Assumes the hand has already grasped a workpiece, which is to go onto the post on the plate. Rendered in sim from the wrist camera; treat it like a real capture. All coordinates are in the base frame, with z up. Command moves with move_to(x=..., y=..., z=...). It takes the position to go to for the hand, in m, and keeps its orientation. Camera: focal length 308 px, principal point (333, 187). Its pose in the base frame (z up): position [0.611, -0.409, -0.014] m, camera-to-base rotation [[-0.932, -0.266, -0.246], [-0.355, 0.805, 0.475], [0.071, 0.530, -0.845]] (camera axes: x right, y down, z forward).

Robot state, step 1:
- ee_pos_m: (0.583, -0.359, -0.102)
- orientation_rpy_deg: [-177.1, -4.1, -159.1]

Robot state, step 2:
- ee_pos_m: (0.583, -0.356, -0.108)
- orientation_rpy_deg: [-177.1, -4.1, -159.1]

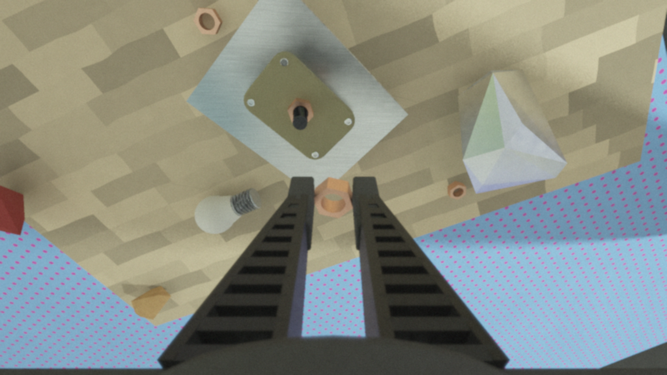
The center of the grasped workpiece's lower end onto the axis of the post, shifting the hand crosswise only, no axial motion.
move_to(x=0.598, y=-0.357, z=-0.108)
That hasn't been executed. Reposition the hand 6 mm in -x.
move_to(x=0.577, y=-0.356, z=-0.108)
